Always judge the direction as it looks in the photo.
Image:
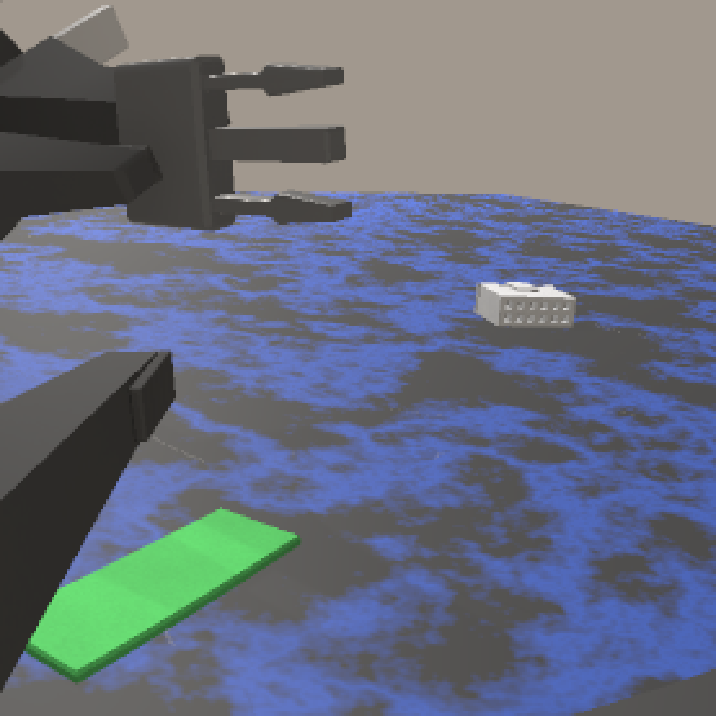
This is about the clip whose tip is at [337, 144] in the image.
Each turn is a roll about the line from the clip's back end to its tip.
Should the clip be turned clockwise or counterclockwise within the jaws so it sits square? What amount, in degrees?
counterclockwise, 23.7°

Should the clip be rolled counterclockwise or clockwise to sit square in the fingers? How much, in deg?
counterclockwise, 23.7°
